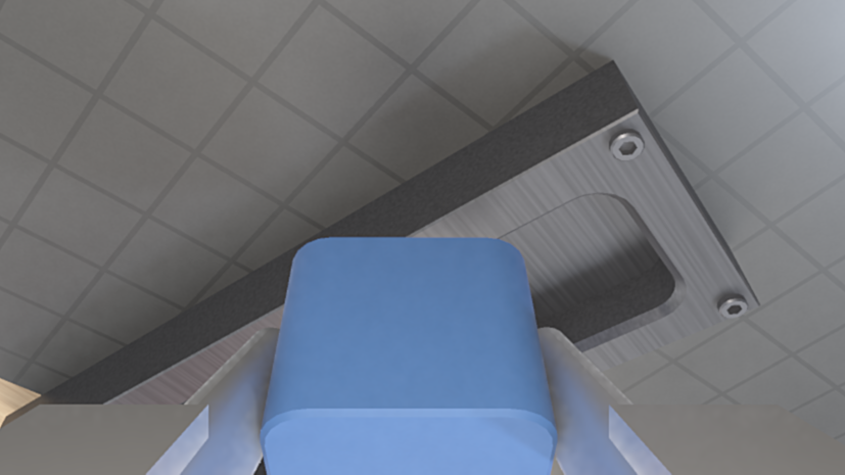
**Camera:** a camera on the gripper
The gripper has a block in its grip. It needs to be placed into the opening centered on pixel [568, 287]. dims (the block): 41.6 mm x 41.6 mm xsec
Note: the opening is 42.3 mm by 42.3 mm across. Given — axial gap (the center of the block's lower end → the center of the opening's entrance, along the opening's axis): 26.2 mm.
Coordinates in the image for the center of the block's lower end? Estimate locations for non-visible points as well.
(408, 316)
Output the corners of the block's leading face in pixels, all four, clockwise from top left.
(293, 237), (523, 237), (504, 382), (312, 382)
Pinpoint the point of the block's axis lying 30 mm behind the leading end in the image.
(408, 460)
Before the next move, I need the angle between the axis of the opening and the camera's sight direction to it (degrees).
47 deg
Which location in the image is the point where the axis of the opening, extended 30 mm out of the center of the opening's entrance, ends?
(595, 393)
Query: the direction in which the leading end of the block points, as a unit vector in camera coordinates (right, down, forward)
[0.00, -0.60, 0.80]
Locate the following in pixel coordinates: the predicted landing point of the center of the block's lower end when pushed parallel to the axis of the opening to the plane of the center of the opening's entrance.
(408, 226)
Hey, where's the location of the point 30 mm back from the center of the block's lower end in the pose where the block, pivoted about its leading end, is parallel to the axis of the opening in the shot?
(408, 460)
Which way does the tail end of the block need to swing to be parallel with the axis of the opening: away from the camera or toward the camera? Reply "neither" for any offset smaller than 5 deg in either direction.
neither
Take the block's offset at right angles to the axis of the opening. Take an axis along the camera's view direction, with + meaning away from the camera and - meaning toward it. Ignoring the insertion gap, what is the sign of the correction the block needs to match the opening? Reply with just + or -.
+
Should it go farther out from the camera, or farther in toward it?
Farther out from the camera, 24.9 mm.
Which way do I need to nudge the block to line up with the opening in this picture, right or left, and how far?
Right, 34.2 mm
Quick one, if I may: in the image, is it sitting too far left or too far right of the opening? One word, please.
left
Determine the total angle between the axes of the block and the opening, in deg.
0 deg
